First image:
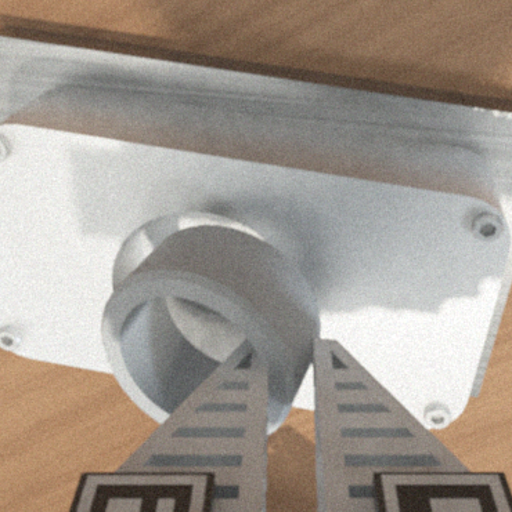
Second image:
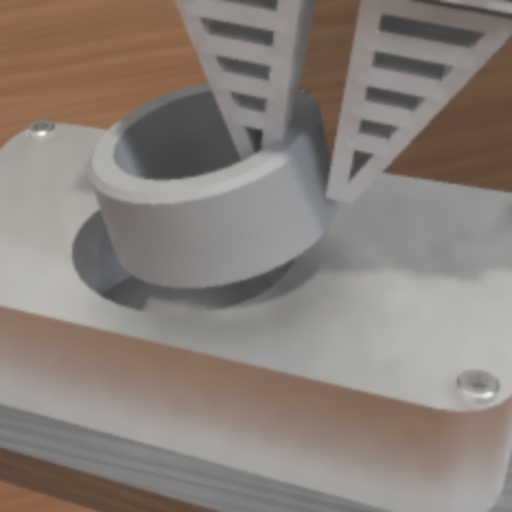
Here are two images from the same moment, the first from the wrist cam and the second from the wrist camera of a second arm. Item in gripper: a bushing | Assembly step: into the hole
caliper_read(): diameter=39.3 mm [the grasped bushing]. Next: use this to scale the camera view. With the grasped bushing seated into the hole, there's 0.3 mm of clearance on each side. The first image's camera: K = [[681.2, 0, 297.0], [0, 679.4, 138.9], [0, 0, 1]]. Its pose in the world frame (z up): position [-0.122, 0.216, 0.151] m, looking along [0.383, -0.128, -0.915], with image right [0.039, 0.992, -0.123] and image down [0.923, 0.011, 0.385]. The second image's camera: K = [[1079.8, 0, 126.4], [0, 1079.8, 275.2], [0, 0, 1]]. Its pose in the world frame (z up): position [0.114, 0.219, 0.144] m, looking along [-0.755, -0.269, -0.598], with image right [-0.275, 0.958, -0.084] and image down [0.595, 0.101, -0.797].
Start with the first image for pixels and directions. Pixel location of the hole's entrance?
(201, 294)

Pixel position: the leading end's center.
(229, 309)

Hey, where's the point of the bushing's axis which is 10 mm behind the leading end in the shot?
(208, 340)

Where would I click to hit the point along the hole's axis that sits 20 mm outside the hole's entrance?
(175, 357)

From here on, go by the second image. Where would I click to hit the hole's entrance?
(183, 242)

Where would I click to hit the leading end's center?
(224, 218)

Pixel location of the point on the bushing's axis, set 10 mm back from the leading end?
(210, 169)

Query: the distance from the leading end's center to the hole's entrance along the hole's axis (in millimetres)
6

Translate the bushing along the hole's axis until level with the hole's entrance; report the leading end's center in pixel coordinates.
(225, 244)

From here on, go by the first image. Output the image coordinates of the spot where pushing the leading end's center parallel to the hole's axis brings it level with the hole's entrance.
(235, 293)

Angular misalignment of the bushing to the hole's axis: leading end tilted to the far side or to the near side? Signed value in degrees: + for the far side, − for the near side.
-4.8

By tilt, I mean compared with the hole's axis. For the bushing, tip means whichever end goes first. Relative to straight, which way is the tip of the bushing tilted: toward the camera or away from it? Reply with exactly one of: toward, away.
toward

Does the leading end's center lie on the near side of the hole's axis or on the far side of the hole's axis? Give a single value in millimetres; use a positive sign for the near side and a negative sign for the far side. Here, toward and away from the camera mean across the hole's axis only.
3

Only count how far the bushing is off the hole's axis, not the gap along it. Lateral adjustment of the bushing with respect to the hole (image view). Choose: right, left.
Left

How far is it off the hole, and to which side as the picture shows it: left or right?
7 mm to the right
